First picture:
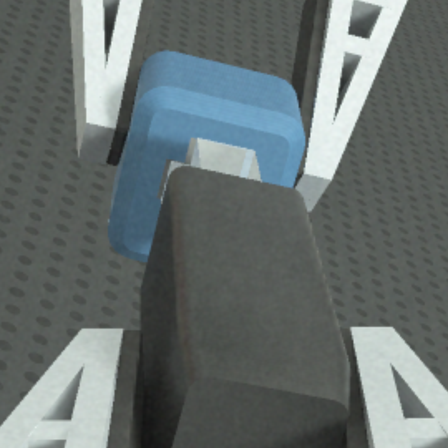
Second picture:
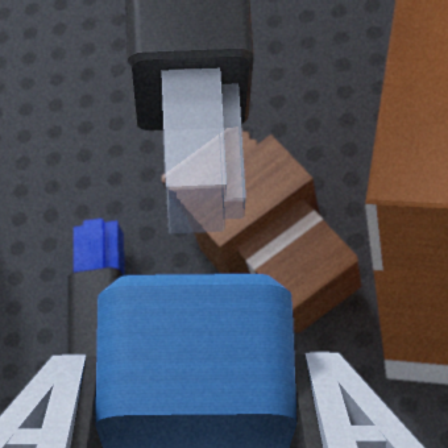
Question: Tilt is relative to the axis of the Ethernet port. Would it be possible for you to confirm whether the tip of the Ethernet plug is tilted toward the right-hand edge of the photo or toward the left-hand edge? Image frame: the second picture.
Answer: It is tilted toward the right-hand edge.
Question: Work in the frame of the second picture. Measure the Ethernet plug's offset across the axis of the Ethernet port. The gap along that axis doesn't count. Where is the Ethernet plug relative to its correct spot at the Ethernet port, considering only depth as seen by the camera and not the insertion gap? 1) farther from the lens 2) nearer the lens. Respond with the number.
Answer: 2
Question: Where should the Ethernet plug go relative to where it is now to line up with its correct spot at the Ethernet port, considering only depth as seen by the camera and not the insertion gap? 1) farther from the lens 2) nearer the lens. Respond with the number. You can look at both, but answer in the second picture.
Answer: 1
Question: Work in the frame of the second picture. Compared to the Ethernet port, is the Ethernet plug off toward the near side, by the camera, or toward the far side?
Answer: Toward the near side, 3.9 mm.
